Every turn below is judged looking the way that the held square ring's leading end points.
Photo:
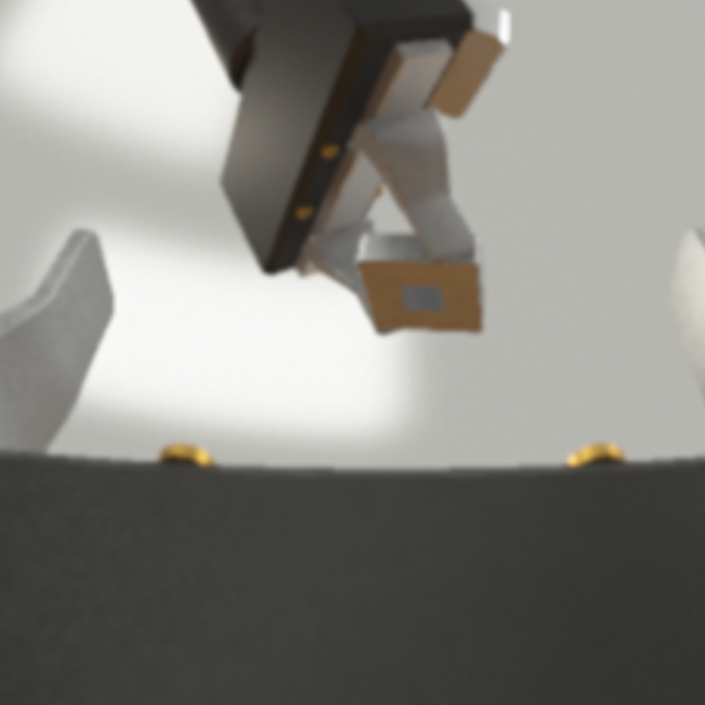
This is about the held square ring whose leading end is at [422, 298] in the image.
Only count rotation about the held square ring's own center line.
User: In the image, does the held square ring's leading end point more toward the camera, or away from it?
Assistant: Toward

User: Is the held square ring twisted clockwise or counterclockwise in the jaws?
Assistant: Clockwise
